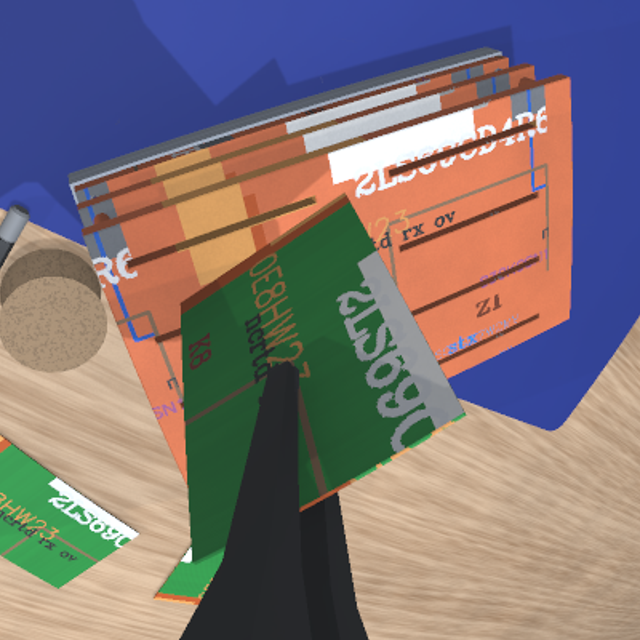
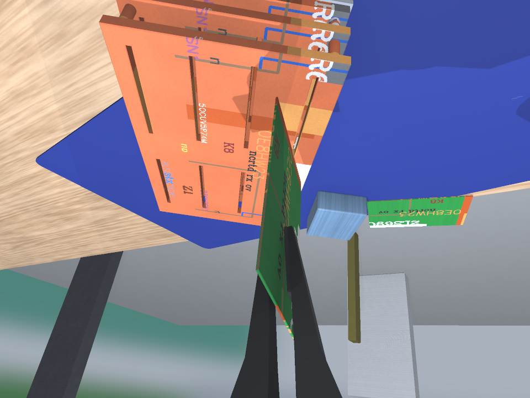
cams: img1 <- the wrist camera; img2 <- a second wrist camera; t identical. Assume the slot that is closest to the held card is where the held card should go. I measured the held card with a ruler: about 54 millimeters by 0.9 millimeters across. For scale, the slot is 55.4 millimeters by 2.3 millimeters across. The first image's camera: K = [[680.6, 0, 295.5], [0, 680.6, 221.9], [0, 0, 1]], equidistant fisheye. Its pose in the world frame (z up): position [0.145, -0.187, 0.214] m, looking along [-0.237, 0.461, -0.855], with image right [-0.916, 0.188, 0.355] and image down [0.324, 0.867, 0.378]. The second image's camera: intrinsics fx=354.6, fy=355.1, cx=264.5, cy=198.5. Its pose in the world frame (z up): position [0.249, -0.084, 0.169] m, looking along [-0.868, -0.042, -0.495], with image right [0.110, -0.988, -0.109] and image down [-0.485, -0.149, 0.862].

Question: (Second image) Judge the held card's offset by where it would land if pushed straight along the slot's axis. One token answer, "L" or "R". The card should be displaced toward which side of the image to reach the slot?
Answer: R
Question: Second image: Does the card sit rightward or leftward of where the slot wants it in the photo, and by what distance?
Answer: Leftward, 5.1 mm
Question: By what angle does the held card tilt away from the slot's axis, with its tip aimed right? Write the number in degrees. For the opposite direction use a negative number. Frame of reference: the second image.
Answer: -1
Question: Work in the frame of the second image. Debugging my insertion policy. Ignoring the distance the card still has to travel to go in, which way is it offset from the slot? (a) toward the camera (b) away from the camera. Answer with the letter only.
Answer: b
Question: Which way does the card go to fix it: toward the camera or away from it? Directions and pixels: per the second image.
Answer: Toward the camera, 6.4 mm.
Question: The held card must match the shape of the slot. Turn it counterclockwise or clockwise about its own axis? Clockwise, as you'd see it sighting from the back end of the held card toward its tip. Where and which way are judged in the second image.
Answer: Clockwise
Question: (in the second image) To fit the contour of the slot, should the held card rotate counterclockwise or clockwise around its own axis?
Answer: Clockwise
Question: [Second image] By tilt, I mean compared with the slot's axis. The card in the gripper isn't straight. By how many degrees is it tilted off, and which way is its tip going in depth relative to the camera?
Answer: 12°, tip away from the camera
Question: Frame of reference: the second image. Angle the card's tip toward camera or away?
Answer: toward
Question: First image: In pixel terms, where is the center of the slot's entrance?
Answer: (223, 231)
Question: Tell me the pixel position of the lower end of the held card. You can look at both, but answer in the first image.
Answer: (261, 250)
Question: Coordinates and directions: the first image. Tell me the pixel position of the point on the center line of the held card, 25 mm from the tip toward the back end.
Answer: (273, 300)
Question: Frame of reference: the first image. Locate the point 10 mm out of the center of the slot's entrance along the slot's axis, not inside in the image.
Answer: (233, 246)
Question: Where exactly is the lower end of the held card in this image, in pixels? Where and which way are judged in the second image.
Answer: (289, 144)
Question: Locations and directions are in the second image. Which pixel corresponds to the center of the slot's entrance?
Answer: (302, 122)
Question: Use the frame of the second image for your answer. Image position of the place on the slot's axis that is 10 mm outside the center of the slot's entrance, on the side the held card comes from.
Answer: (301, 138)
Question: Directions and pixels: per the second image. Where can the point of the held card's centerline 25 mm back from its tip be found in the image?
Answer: (287, 180)
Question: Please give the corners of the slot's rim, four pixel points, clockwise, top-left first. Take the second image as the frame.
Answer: (313, 77), (318, 78), (294, 156), (290, 155)
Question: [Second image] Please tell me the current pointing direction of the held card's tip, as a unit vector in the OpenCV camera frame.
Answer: [0.08, -0.74, 0.66]
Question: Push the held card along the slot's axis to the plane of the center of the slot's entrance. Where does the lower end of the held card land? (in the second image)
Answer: (291, 130)
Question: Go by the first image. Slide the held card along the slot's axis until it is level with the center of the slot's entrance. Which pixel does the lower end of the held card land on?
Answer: (251, 236)
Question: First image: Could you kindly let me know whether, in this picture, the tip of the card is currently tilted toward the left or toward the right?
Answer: The tip is tilted toward the right.
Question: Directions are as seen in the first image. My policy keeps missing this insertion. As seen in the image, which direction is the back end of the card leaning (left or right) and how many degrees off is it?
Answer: Left, 12 degrees
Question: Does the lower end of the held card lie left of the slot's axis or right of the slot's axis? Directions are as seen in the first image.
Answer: Right
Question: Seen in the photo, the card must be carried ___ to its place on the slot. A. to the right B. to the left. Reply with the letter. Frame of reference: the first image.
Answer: B
